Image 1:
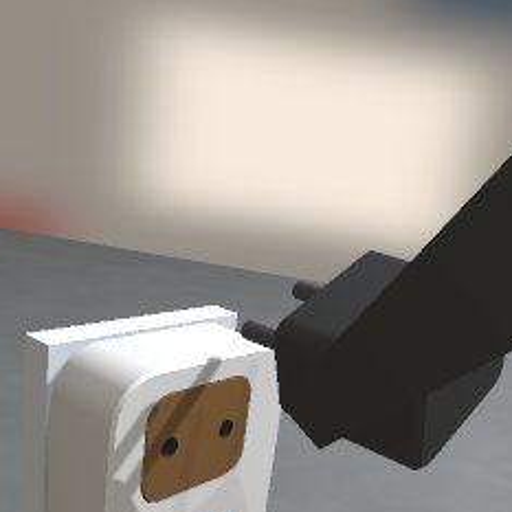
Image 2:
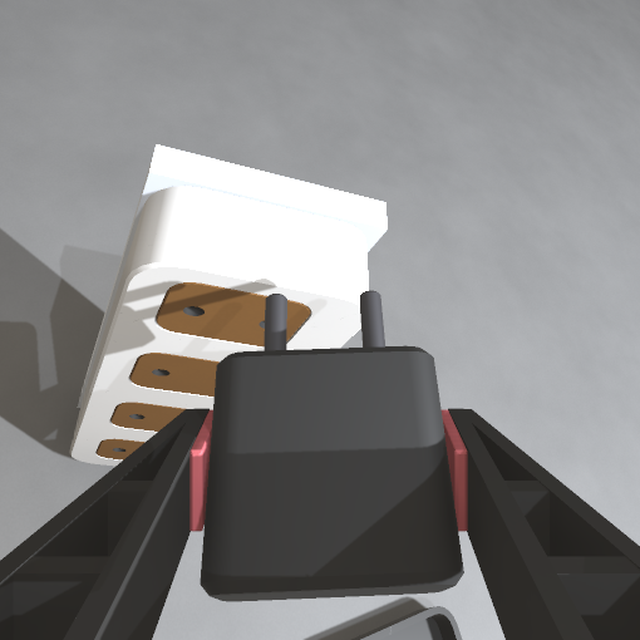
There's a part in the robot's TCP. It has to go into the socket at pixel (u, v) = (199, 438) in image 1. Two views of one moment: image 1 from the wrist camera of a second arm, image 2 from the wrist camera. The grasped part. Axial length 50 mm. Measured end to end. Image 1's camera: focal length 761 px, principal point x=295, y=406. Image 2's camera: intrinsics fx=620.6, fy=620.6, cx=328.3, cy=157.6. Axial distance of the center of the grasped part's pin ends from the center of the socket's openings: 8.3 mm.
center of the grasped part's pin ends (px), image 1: x=271, y=308

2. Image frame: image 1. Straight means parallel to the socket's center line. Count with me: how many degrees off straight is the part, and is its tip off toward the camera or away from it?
3 degrees, toward the camera.

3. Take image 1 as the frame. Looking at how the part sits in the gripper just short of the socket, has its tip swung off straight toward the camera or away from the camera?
Its tip has swung 3° toward the camera.
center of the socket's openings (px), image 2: x=232, y=318
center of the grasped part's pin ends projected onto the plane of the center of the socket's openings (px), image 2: x=323, y=260
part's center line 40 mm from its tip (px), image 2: x=330, y=522

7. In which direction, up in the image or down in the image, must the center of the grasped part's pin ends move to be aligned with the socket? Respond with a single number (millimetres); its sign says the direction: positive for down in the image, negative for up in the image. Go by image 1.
35
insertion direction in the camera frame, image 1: [-0.78, -0.34, 0.53]
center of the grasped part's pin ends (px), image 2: x=323, y=295

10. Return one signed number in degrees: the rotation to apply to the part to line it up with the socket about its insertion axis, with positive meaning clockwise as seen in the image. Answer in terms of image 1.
22
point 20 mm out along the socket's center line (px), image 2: x=223, y=401
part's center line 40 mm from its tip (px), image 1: x=425, y=365
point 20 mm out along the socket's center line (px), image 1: x=261, y=469
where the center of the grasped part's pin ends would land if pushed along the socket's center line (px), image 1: x=245, y=298
